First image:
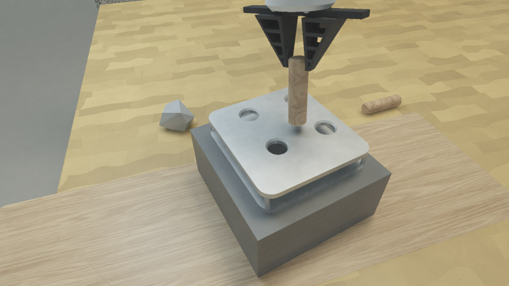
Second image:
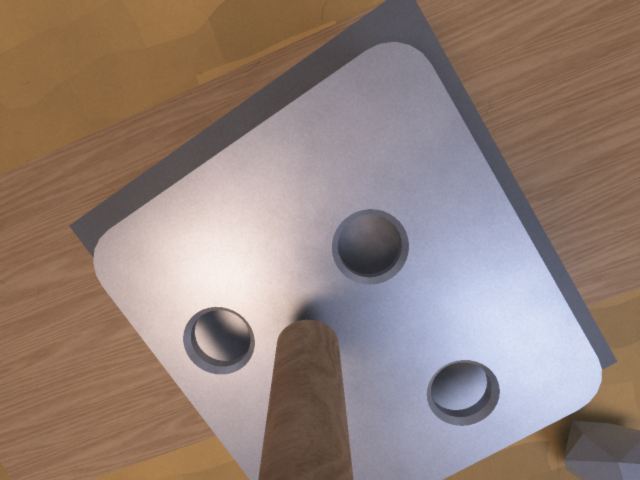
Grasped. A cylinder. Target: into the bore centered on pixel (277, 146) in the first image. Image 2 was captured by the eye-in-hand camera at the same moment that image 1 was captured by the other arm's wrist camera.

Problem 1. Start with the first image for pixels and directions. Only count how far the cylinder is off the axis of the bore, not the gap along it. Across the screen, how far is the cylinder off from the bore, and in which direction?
19 mm to the right
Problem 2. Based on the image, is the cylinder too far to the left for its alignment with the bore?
No
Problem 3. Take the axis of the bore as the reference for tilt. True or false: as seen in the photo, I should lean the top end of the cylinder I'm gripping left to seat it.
False
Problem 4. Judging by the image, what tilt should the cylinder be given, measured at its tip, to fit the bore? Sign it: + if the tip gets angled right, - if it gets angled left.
-3.7°
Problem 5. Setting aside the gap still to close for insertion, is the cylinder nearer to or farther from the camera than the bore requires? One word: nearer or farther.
farther
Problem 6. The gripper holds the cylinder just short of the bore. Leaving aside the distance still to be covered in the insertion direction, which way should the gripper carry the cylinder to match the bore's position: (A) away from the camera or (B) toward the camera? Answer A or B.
B
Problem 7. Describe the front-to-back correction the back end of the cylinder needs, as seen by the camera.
Leaning toward the camera
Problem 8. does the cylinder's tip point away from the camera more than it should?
no
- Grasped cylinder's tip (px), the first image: (297, 122)
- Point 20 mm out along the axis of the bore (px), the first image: (278, 131)
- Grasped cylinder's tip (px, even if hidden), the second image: (308, 341)
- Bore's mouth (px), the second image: (370, 247)
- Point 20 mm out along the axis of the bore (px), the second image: (377, 261)
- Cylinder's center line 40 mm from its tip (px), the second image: (306, 455)
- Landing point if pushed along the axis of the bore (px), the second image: (309, 331)
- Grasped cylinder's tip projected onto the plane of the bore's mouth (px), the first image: (296, 128)
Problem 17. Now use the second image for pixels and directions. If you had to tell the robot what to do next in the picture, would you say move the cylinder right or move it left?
I'd say move it right.
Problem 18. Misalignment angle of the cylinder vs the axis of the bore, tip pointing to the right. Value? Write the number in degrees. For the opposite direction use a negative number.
-2.1
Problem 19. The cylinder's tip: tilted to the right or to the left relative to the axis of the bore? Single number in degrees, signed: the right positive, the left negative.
-2.1
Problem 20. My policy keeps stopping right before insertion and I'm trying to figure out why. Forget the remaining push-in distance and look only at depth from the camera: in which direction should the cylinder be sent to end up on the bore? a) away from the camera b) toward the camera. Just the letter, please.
b
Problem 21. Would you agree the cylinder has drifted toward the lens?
No
